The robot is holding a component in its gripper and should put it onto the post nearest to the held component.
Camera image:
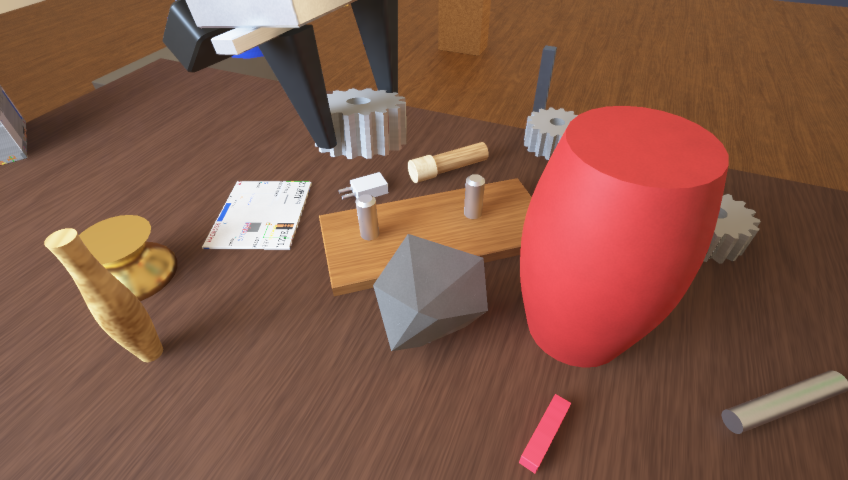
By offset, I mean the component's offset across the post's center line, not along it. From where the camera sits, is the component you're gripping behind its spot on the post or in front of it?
In front
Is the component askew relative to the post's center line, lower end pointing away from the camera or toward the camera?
toward
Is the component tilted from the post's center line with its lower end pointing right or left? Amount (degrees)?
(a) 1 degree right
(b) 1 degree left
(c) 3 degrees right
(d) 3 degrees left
d
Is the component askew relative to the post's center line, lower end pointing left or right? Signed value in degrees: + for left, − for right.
3
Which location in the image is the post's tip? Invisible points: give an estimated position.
(365, 198)
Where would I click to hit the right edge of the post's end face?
(372, 197)
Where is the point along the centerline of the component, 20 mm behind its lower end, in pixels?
(358, 105)
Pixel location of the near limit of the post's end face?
(365, 202)
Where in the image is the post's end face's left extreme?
(358, 199)
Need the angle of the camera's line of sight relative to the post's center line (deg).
52 degrees
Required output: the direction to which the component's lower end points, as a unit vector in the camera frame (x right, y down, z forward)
[0.00, 0.84, 0.55]
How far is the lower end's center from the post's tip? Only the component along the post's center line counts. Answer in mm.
41.6 mm
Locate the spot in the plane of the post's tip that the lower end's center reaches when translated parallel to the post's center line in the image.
(368, 199)
